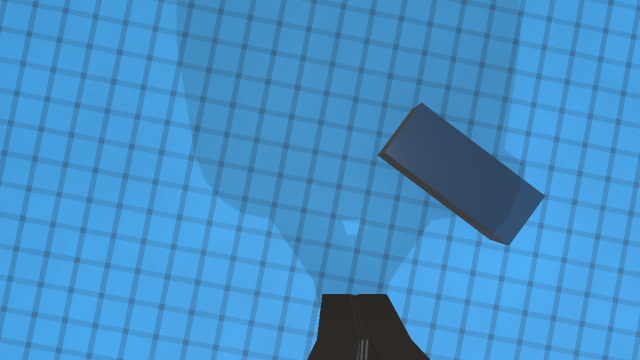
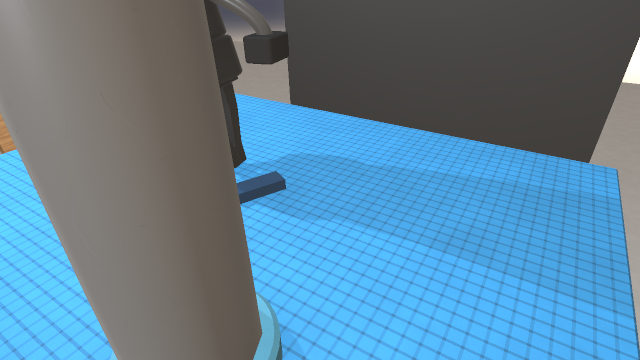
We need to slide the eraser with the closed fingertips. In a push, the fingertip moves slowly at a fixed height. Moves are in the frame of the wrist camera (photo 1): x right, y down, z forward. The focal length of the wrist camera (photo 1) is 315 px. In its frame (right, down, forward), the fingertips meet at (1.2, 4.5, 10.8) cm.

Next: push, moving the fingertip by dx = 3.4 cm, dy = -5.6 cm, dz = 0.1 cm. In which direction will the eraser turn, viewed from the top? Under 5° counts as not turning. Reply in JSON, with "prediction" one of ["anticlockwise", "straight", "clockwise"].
{"prediction": "clockwise"}
